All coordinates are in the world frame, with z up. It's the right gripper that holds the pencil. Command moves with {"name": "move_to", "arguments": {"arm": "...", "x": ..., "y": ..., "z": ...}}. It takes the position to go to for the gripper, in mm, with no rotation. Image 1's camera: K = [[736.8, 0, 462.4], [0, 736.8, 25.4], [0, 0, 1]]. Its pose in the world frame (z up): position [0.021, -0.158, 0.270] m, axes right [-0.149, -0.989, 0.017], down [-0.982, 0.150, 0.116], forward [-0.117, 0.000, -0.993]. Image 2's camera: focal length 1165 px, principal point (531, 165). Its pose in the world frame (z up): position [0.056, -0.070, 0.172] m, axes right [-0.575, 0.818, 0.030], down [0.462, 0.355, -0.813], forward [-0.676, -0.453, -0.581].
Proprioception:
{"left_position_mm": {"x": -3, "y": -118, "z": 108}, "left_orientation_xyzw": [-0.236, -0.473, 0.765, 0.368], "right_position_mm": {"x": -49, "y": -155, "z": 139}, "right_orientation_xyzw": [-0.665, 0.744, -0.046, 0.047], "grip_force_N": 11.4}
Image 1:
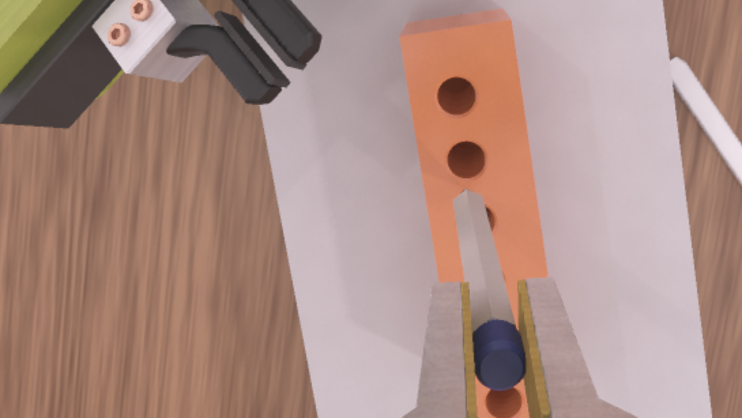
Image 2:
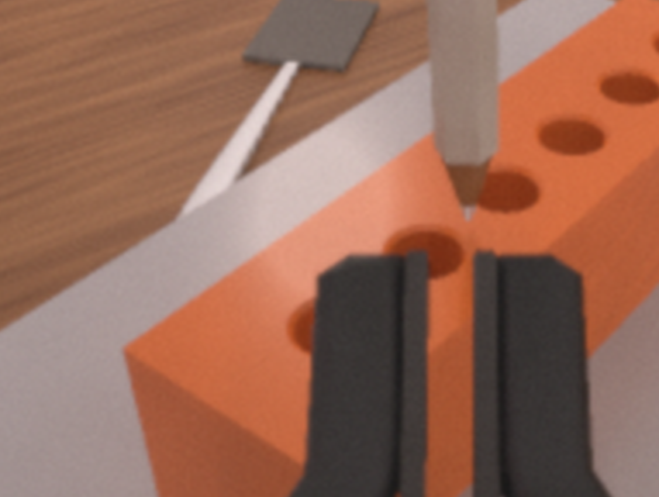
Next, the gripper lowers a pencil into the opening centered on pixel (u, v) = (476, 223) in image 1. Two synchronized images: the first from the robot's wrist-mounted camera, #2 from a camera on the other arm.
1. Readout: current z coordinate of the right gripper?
139 mm
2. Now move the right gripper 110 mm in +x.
{"name": "move_to", "arguments": {"arm": "right", "x": 61, "y": -155, "z": 139}}
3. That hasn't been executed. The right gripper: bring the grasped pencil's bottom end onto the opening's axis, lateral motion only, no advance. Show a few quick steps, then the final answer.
Now at {"x": -49, "y": -155, "z": 139}
Move by {"x": -11, "y": -1, "z": 0}
x: -49 - 11 = -60
y: -155 - 1 = -156
z: 139 + 0 = 139
So: {"name": "move_to", "arguments": {"arm": "right", "x": -60, "y": -156, "z": 139}}
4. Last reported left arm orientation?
[-0.236, -0.473, 0.765, 0.368]
